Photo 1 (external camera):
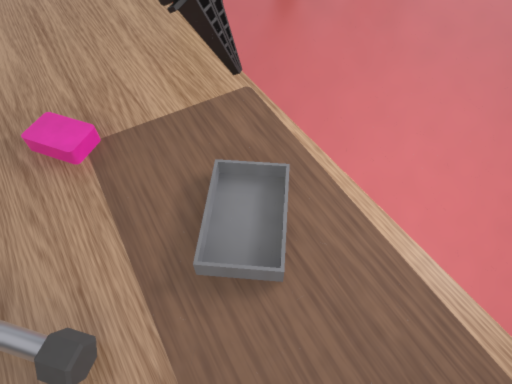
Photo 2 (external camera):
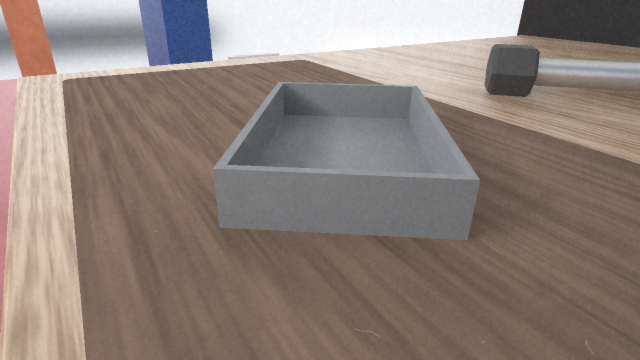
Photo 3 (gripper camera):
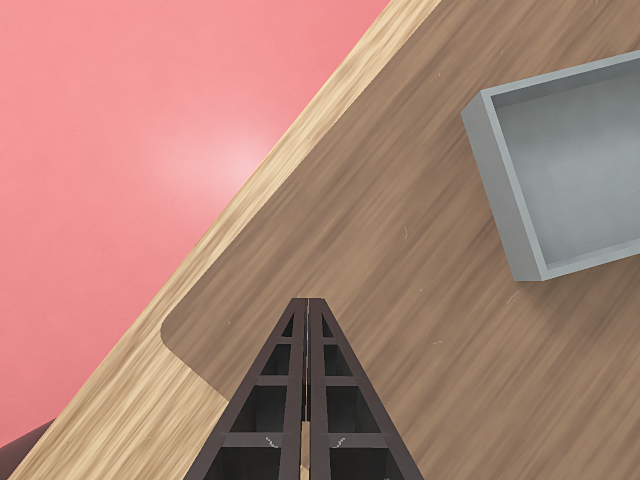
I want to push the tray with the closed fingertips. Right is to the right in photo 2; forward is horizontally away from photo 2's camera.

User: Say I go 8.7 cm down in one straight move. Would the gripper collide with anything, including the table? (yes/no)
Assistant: yes
